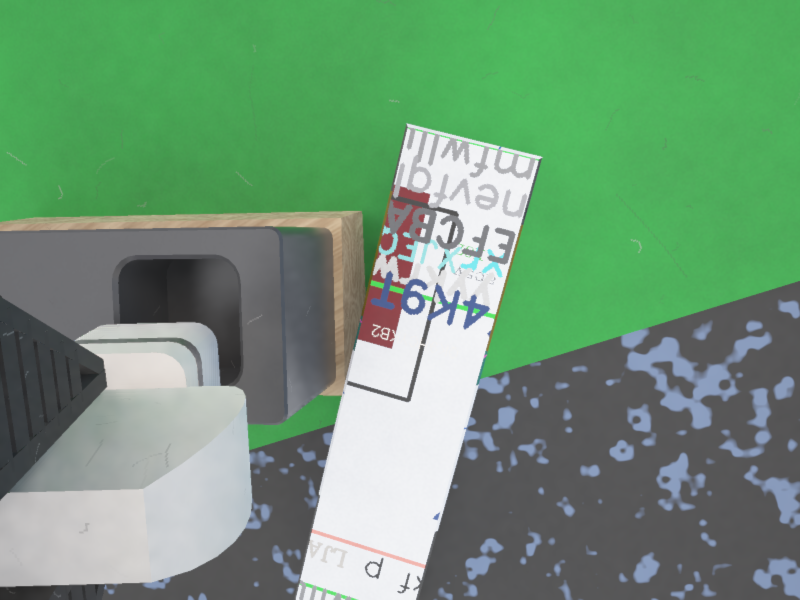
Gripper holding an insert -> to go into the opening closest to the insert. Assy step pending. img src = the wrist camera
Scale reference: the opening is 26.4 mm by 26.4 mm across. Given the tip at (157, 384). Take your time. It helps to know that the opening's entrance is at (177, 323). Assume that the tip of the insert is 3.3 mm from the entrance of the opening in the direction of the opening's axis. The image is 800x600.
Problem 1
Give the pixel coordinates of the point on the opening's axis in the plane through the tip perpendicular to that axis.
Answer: (169, 325)
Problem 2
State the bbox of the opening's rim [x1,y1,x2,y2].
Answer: [114, 258, 240, 387]
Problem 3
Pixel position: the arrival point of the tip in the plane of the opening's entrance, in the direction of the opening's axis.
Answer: (165, 381)
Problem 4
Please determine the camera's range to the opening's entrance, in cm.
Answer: 16.1 cm
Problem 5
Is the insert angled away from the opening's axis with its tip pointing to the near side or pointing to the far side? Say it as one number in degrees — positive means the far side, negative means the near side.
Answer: 8
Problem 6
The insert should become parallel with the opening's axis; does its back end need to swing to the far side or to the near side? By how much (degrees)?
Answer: 8° to the far side
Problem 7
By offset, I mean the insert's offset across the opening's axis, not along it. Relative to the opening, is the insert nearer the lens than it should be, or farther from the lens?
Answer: Farther
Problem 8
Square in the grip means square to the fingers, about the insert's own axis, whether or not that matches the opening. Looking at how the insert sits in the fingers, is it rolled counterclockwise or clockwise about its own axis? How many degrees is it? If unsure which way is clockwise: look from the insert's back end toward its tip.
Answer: 1° clockwise
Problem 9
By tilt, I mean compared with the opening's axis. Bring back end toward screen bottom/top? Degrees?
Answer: Toward screen top, 8°
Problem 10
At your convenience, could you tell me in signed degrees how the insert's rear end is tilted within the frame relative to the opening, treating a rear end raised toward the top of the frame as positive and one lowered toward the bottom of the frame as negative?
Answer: -8°
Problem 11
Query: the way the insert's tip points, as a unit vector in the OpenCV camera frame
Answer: [-0.01, -0.19, 0.98]
